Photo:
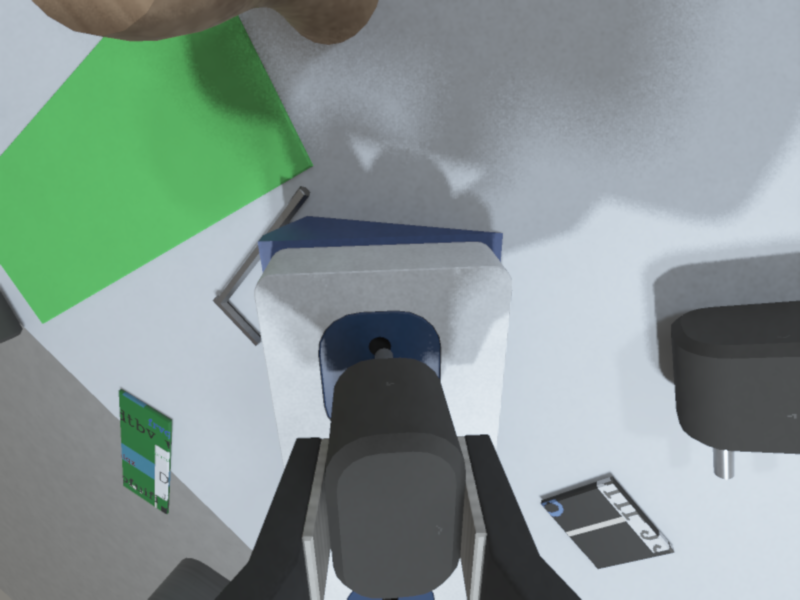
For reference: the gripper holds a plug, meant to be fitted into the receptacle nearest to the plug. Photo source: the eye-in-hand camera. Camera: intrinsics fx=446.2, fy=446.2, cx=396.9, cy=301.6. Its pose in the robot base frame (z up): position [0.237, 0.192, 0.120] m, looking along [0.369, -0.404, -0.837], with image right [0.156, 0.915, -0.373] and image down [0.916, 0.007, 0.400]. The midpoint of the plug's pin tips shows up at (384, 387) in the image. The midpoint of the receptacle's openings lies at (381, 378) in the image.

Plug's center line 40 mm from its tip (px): (396, 519)
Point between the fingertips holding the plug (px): (393, 472)
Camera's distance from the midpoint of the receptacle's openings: 11.8 cm
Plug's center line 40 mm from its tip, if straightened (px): (391, 525)
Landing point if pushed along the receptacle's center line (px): (384, 381)
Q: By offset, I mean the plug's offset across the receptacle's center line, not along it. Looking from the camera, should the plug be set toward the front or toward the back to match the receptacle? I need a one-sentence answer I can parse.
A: It should be set toward the front.
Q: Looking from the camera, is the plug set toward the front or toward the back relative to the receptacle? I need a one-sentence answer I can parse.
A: It is set toward the back.
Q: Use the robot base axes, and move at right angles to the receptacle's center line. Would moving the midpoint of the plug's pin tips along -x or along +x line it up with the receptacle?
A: -x
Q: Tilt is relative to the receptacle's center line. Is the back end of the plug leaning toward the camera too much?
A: Yes
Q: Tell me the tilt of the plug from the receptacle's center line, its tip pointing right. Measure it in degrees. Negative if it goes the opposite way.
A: -1
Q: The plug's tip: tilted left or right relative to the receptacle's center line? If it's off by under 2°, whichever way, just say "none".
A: none
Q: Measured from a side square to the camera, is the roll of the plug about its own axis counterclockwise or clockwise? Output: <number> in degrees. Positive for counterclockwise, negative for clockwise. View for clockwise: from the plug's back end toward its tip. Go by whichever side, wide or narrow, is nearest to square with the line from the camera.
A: -3
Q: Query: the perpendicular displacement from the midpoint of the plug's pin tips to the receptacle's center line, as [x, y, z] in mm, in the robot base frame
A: [-1.1, -0.5, 0.3]
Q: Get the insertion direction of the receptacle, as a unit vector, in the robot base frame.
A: [-0.06, -0.42, -0.90]
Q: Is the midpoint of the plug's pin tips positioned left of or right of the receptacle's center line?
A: Right
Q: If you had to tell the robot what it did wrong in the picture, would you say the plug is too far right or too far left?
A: I'd say it's too far right.
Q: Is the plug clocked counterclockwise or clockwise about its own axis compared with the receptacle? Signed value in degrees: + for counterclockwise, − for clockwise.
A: -1
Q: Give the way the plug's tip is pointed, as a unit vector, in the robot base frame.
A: [-0.03, -0.44, -0.90]
